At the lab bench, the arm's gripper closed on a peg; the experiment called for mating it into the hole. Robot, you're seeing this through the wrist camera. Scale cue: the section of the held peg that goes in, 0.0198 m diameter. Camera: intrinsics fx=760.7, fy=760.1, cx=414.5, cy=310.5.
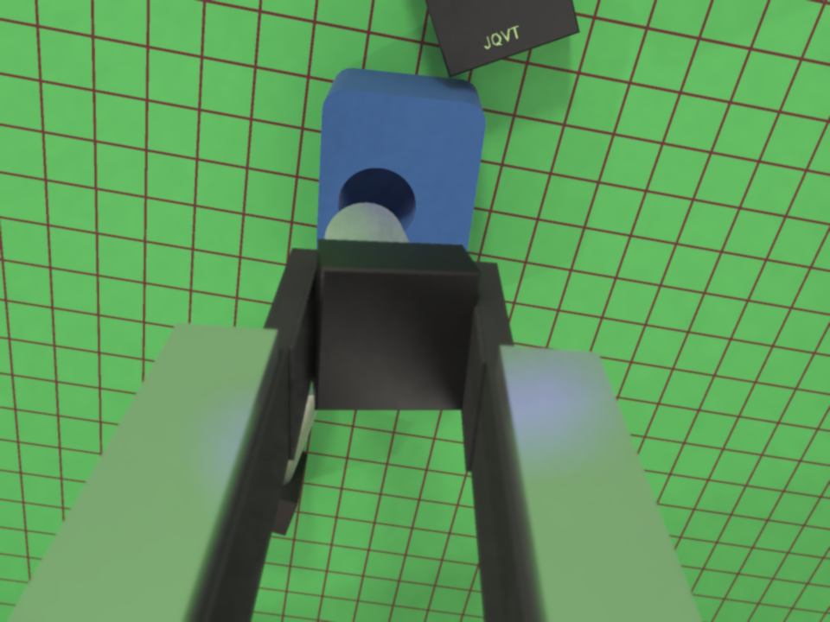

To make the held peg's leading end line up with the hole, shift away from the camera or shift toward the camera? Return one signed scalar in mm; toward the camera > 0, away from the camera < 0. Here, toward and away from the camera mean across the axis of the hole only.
0.0
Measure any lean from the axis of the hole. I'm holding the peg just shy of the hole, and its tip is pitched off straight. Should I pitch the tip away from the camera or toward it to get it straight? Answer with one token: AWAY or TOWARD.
TOWARD
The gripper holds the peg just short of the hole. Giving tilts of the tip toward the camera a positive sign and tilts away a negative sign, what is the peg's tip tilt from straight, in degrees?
-7°
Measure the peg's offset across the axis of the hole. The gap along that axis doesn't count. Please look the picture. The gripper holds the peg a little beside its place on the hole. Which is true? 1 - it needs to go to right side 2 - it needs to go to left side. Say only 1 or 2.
1
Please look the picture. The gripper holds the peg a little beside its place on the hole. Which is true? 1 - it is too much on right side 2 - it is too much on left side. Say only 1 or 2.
2
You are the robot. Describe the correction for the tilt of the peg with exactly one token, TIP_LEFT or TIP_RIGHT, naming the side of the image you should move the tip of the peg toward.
TIP_RIGHT
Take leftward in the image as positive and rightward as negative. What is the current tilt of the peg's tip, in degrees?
8°
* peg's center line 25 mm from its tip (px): (375,277)
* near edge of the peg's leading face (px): (369,203)
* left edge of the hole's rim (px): (338,199)
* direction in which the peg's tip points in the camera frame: [-0.16, -0.39, 0.91]
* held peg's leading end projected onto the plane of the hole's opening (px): (370,204)
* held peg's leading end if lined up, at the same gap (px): (371,243)
